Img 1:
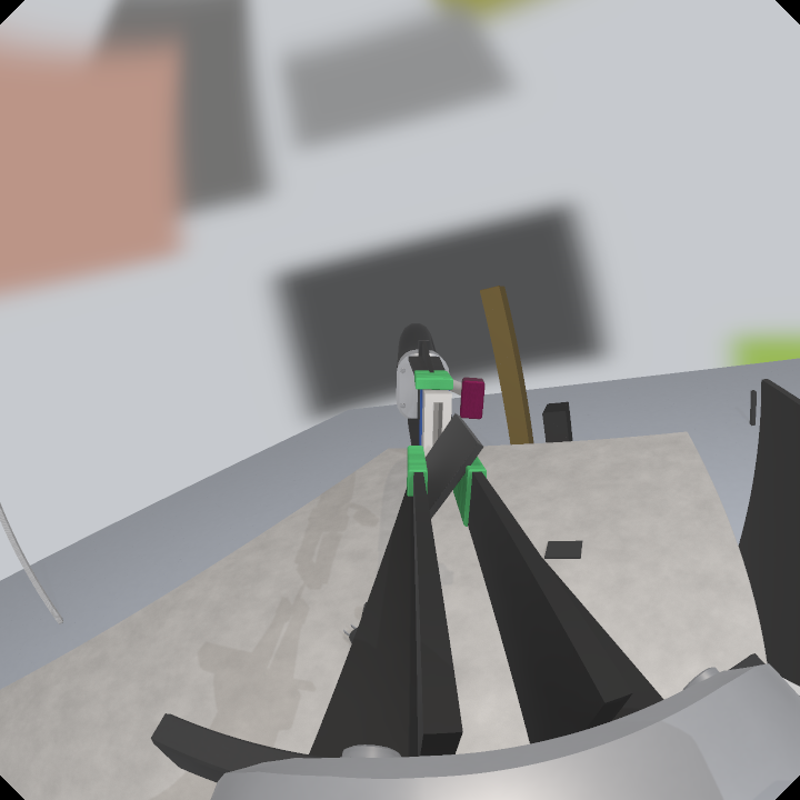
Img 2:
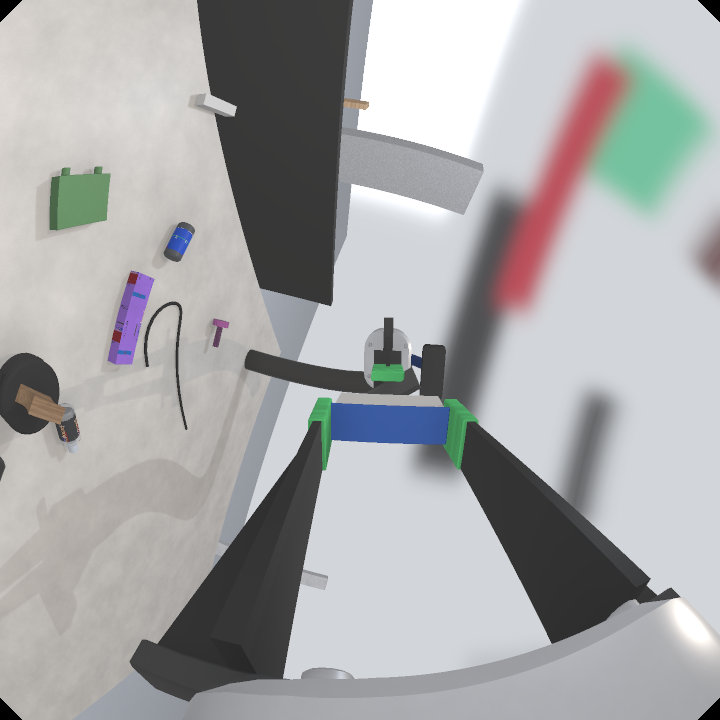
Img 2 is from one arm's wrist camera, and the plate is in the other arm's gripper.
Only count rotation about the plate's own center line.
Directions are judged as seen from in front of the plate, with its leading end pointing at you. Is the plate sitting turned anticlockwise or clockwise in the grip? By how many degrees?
anticlockwise, 32°
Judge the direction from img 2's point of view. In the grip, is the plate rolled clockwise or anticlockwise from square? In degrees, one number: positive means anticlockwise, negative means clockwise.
32
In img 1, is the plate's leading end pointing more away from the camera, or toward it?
away
